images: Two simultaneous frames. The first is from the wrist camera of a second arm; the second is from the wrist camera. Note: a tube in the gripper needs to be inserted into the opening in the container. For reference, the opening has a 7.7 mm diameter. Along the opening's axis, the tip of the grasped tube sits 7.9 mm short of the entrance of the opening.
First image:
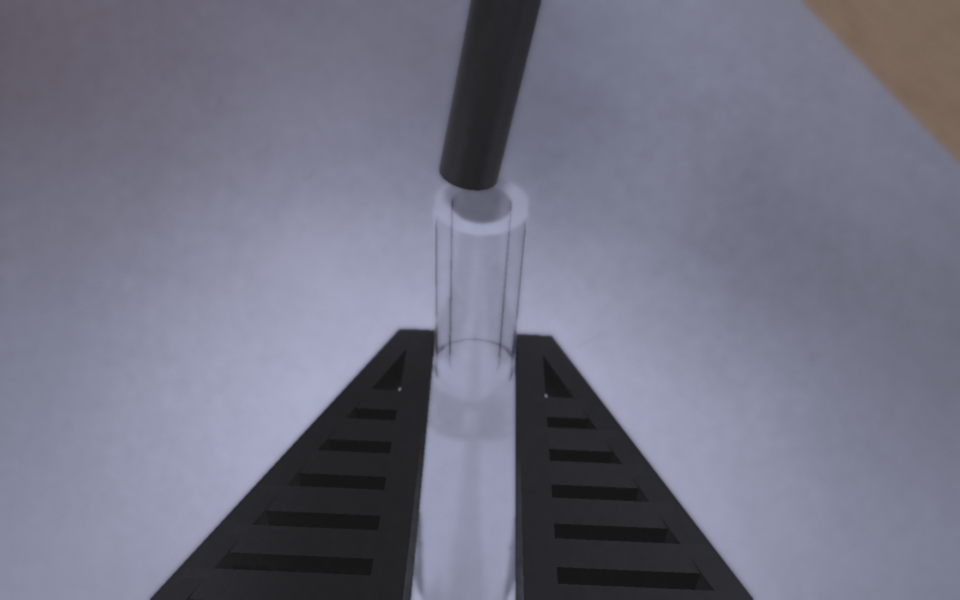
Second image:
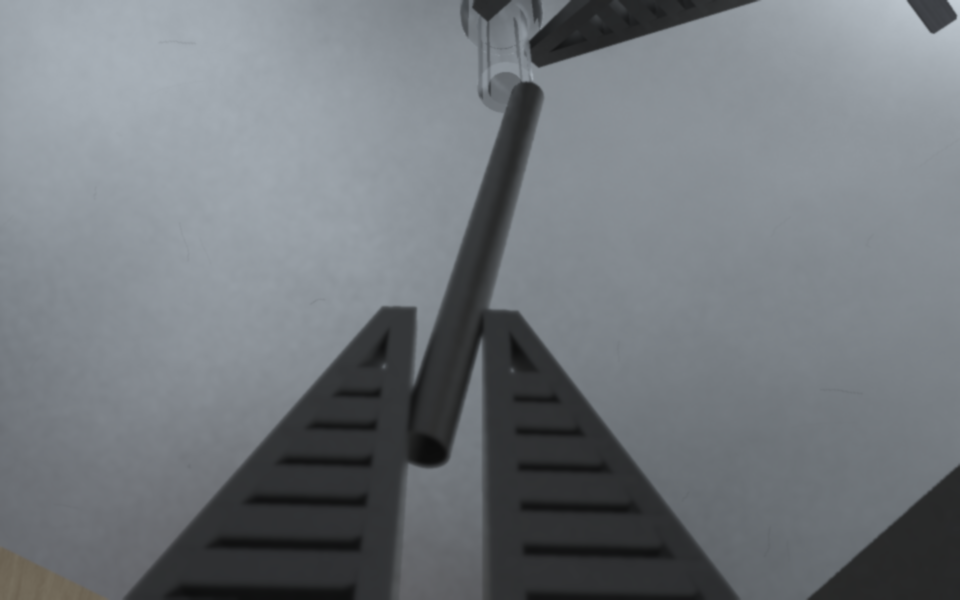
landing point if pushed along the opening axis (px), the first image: [466, 226]
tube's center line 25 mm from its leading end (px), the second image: [509, 158]
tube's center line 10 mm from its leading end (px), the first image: [485, 94]
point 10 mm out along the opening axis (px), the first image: [484, 136]
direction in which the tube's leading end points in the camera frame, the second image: [0.18, -0.64, 0.75]
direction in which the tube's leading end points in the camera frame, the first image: [-0.19, 0.76, 0.62]

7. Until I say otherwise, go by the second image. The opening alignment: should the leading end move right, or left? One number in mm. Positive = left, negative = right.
4.5

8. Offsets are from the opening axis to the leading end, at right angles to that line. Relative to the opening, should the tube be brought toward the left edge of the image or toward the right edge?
It should be brought toward the left edge.
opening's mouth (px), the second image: [505, 88]

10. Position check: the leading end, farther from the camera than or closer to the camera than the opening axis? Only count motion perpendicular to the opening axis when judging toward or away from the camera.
closer

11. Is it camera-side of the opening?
Yes.
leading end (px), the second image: [527, 97]
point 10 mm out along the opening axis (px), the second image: [506, 111]
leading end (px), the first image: [468, 173]
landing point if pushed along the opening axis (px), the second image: [525, 78]

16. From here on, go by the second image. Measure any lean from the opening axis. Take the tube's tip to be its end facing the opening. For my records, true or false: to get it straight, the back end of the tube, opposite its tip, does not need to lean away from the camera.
False

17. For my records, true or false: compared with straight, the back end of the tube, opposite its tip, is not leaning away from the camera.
True
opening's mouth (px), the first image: [481, 203]
